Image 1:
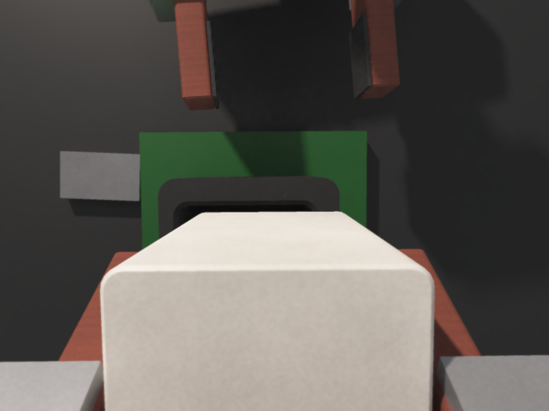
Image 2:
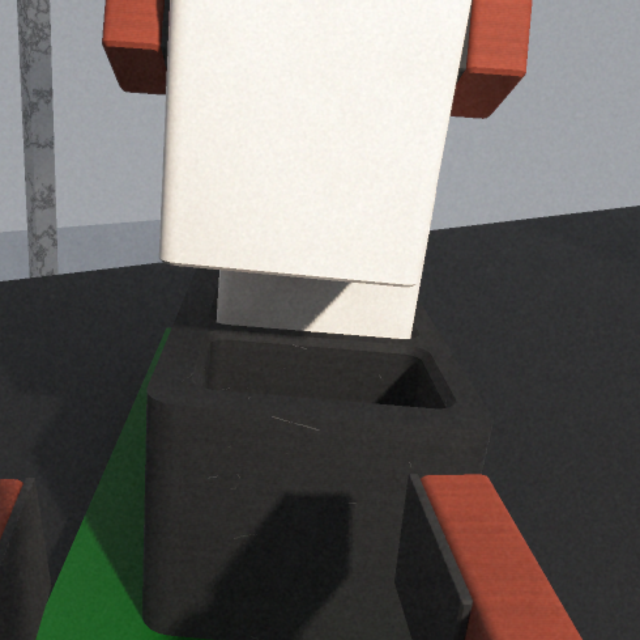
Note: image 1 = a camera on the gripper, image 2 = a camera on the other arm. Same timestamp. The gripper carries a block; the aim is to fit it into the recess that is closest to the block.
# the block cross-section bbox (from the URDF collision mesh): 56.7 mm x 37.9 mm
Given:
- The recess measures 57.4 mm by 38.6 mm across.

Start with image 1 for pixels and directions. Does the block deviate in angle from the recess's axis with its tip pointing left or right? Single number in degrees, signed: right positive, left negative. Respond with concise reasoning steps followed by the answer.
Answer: Tip at [272, 263]
50 mm back along its center line: [270, 304]
If it were straight, that would be at [273, 301]
The difference has a component of 2.9 px left
At about 3.88 px/mm, that's 2.9 / 3.88 = 0.7 mm
Its back end leans asin(0.7 / 50) = 1° that way, so its tip points right
Answer: 1
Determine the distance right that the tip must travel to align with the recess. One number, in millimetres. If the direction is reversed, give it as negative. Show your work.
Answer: Tip at [272, 263], recess at [246, 250]
Gap along the axis ≈ 26.2 mm
Pushed straight in, it lands at [271, 250]
Its miss has a component of 25.4 px right
Scale that way ≈ 2.35 px/mm
Offset = 25.4 / 2.35 = 10.8 mm
Answer: -10.8
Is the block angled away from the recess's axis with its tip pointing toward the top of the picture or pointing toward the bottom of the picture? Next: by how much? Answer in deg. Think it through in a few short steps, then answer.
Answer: Tip at [272, 263]
50 mm back along its center line: [270, 304]
If it were straight, that would be at [273, 301]
The difference has a component of 2.5 px toward the bottom of the picture
At about 3.8 px/mm, that's 2.5 / 3.8 = 0.7 mm
Its back end leans asin(0.7 / 50) = 1° that way, so its tip points toward the top of the picture
Answer: 1° up
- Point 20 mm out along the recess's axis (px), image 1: [243, 259]
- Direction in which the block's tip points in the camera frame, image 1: [0.00, -0.09, 1.00]
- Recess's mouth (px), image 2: [319, 365]
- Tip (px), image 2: [286, 258]
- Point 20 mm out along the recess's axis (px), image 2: [329, 287]
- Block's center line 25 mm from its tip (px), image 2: [299, 146]
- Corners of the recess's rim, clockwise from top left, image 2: [211, 331], [420, 348], [451, 406], [198, 385]
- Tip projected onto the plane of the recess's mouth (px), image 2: [276, 361]
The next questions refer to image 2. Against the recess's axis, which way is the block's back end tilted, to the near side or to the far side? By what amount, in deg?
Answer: 1° to the far side
